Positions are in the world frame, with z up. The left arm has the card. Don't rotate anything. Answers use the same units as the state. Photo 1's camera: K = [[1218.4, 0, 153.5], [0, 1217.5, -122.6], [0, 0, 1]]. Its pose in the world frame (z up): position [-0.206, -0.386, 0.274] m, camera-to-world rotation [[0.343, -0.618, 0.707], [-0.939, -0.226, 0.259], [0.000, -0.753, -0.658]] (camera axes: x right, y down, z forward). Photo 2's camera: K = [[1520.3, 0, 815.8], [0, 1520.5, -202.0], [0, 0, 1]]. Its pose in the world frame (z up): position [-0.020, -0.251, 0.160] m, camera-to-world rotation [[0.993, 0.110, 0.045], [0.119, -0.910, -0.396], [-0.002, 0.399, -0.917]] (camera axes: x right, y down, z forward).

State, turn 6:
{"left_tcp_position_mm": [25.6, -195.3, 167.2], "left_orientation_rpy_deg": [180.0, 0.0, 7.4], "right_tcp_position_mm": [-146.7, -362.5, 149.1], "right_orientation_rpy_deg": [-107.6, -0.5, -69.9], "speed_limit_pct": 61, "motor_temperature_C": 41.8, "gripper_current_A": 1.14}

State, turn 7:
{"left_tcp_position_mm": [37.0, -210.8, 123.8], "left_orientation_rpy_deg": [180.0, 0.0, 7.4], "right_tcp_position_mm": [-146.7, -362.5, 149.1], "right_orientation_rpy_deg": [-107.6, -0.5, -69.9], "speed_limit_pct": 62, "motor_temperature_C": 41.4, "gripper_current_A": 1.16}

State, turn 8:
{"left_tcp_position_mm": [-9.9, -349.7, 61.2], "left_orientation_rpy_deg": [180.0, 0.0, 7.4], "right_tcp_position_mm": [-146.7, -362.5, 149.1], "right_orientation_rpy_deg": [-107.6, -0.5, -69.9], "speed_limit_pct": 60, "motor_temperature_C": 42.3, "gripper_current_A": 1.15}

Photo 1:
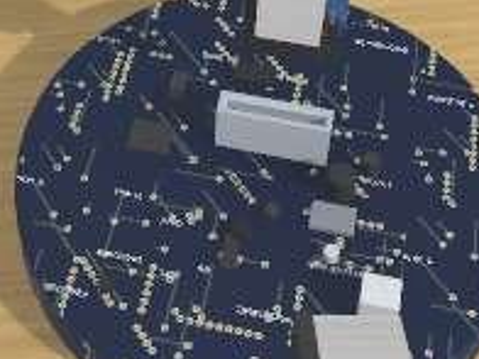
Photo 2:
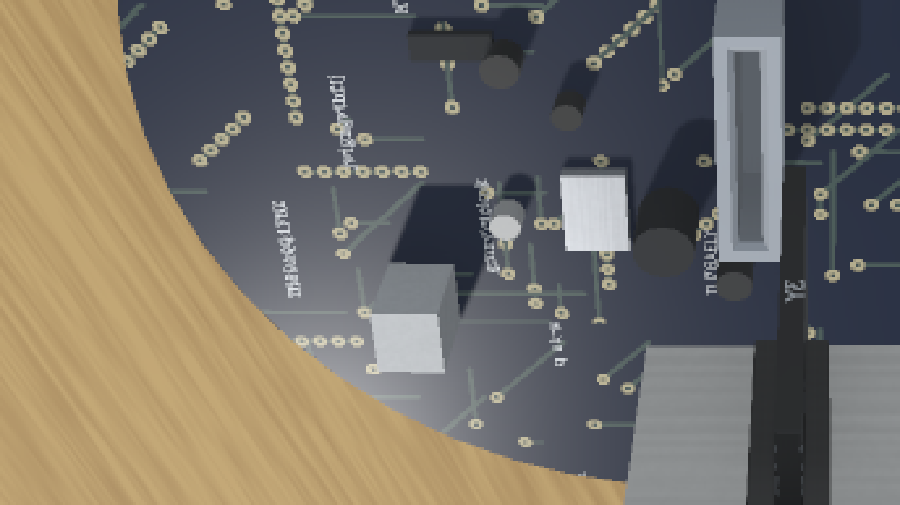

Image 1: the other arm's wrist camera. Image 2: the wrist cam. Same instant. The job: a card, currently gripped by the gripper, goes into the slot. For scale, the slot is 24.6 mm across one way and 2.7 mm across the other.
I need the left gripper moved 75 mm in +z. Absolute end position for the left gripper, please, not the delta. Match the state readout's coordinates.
[-9.9, -349.7, 136.2]
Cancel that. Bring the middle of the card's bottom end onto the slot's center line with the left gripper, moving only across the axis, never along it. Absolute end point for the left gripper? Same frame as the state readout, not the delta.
[-15.3, -348.5, 61.2]
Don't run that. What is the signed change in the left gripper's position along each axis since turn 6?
[-35.5, -154.4, -106.0]
